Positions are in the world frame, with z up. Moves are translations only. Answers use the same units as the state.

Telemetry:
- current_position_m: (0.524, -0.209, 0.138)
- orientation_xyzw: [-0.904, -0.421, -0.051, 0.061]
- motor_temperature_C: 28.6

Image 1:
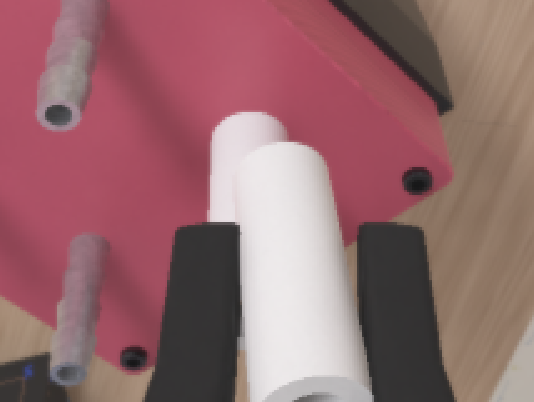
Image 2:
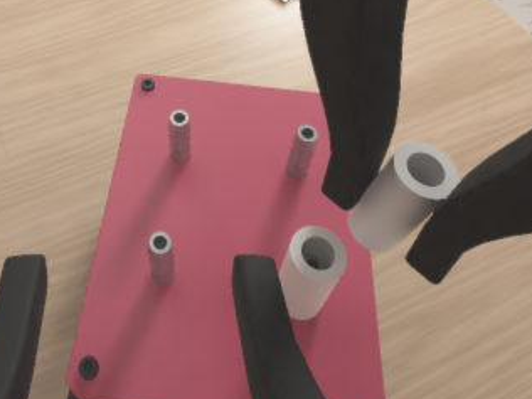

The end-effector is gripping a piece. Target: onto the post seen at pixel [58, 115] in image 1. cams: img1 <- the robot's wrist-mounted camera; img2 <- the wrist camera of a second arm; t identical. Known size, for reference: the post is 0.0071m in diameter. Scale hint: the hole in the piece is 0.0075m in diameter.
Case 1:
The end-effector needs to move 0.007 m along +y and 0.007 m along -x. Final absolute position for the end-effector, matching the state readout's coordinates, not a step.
(0.517, -0.202, 0.138)
